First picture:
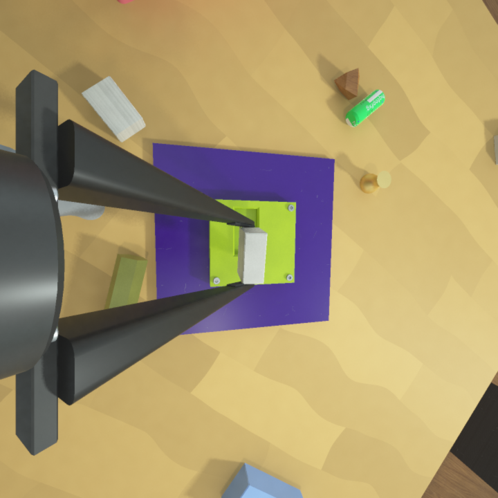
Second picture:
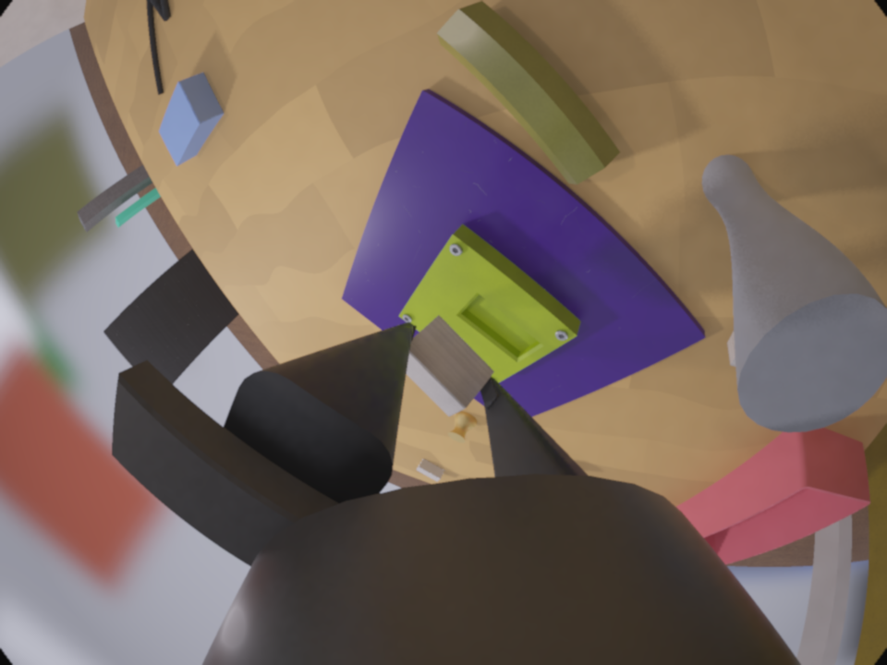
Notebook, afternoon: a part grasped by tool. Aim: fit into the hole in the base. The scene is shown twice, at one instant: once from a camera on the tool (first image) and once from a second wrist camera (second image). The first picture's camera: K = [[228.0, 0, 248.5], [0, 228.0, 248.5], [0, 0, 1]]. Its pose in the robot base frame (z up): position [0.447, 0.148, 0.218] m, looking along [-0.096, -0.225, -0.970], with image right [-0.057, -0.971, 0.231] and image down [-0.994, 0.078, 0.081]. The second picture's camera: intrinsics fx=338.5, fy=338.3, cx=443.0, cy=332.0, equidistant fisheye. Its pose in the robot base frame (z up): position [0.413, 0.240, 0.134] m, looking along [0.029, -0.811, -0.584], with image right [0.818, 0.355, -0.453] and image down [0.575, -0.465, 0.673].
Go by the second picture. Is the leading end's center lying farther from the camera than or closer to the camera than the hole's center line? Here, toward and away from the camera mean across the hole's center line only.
closer
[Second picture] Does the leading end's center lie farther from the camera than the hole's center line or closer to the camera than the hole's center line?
closer
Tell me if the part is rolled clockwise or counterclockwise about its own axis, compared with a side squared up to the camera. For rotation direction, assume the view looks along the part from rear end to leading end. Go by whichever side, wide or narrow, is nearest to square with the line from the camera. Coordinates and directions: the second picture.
clockwise
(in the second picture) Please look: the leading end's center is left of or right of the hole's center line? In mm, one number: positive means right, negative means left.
-12.6
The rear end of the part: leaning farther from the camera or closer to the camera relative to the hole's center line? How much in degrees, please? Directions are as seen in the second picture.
4 degrees closer
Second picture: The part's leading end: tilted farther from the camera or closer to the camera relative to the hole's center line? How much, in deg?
4 degrees farther
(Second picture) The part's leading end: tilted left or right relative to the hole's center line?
right
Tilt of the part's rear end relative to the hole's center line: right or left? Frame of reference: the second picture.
left
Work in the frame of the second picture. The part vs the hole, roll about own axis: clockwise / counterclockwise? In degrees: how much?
1 degree clockwise
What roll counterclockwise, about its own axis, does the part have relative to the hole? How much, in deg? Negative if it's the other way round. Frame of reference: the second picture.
-1
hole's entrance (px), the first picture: [246, 231]
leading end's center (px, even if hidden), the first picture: [247, 249]
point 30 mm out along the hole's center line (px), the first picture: [254, 231]
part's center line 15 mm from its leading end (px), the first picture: [251, 255]
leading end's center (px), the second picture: [459, 349]
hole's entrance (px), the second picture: [498, 330]
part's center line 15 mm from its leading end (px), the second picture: [441, 368]
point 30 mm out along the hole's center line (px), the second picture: [477, 370]
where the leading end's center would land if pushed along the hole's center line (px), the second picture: [483, 309]
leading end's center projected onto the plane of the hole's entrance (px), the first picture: [240, 247]
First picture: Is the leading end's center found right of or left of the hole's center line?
left
